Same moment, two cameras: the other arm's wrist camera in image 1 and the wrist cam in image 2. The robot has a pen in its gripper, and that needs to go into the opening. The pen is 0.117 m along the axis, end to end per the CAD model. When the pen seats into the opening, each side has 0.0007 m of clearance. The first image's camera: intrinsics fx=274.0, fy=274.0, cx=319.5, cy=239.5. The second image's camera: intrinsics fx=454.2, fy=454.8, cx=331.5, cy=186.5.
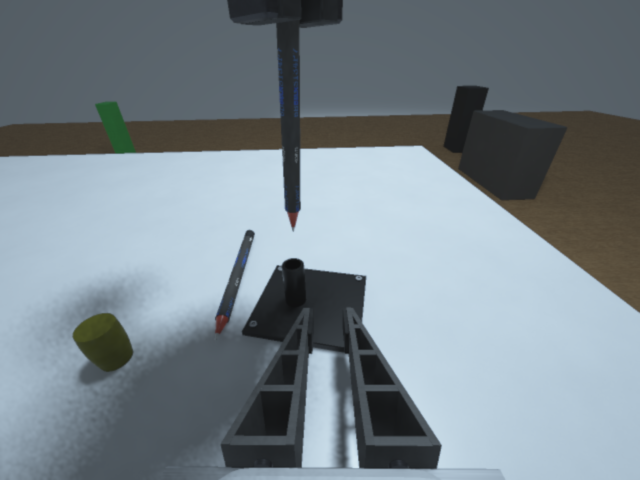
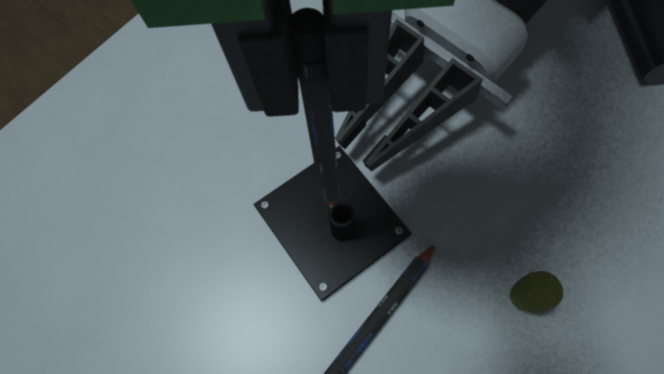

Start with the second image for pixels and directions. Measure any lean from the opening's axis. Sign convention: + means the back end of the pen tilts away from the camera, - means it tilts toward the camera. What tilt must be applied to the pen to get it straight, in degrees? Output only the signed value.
-4.2
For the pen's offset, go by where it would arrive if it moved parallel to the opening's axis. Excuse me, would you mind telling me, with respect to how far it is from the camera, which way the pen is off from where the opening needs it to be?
Too near the camera
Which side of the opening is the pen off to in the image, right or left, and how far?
Left, 4.4 mm
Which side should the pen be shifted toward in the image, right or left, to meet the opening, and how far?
Right, 4.4 mm
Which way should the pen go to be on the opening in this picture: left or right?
right
